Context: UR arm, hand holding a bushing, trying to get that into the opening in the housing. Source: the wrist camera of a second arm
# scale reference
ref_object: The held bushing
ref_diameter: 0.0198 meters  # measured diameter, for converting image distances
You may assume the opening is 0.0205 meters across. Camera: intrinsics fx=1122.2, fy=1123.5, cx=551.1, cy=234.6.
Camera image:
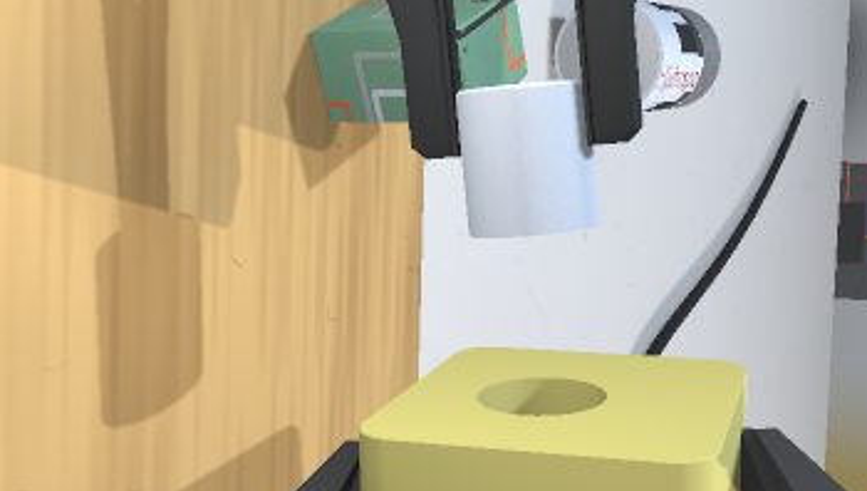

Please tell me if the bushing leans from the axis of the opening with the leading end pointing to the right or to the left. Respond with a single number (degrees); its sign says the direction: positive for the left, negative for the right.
-5

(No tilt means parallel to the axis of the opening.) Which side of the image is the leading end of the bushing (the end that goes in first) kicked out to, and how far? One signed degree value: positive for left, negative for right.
-5°

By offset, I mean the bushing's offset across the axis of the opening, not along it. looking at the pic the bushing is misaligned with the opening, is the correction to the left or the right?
to the right

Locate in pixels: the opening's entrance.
x=541, y=395

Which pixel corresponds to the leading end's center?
x=534, y=229

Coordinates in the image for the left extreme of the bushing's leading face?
x=469, y=235

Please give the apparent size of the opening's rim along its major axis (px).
130 px

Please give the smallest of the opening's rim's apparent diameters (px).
38 px

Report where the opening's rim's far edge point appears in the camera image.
x=541, y=377

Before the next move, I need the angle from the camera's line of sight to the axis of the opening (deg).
73°

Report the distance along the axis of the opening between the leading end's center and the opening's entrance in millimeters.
27 mm

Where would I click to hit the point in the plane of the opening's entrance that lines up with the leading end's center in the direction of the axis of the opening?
x=536, y=401
